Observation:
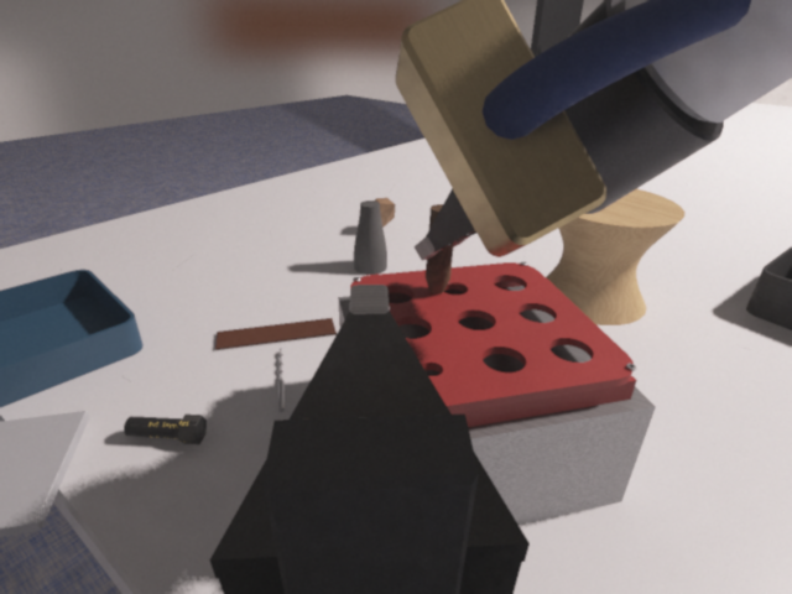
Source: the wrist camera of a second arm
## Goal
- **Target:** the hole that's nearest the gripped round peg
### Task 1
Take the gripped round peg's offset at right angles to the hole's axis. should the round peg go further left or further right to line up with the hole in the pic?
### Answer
further right

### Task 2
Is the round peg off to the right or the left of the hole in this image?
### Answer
The left

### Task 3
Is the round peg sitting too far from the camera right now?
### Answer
No

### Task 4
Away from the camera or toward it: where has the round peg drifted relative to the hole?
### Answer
Toward it

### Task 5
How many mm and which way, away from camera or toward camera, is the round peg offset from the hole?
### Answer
5.6 mm toward the camera.
